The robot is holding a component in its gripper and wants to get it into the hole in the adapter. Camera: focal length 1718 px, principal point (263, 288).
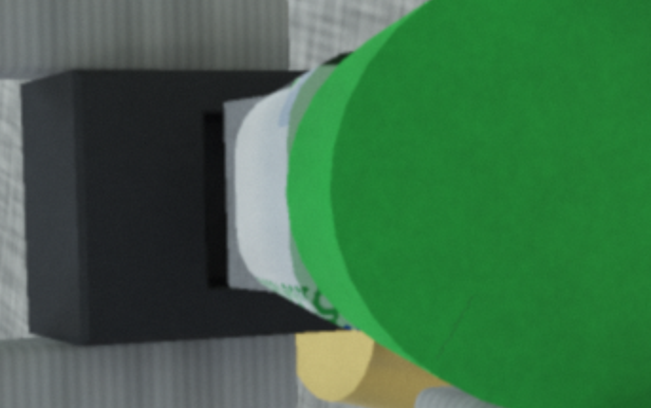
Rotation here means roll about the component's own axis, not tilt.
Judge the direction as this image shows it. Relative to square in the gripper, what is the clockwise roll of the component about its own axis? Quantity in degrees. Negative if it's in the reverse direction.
0

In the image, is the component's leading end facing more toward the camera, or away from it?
away
